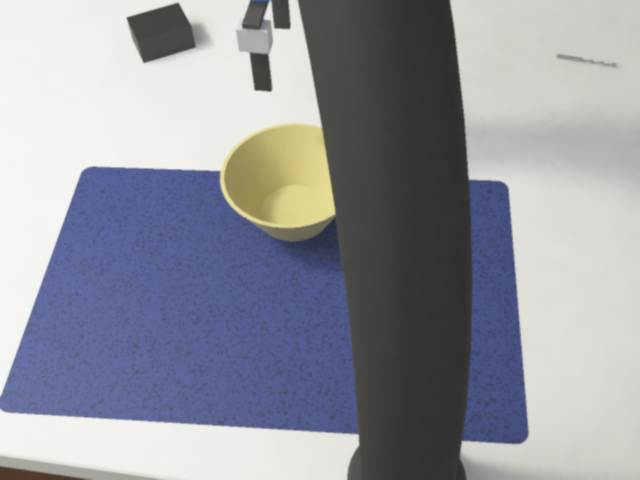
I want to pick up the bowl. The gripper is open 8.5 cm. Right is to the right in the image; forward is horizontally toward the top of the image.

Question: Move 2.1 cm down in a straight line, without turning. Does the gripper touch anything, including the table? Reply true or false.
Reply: false
